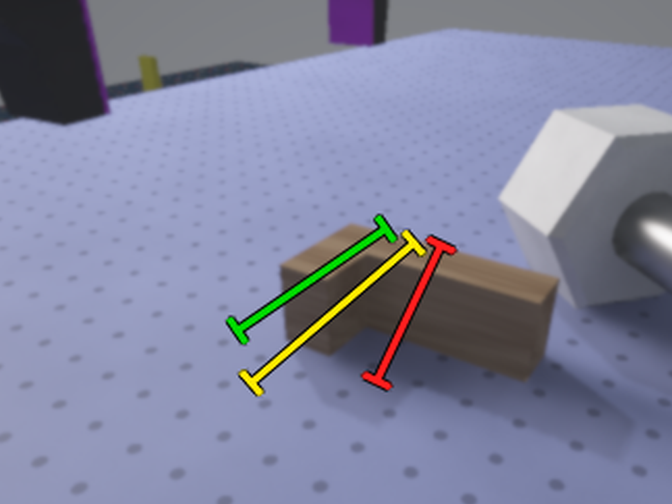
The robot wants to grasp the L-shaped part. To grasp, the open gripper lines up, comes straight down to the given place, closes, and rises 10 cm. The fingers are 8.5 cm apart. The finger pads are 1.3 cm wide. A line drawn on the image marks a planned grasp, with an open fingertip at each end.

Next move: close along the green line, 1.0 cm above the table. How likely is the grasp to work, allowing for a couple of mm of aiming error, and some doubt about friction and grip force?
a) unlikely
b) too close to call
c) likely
a
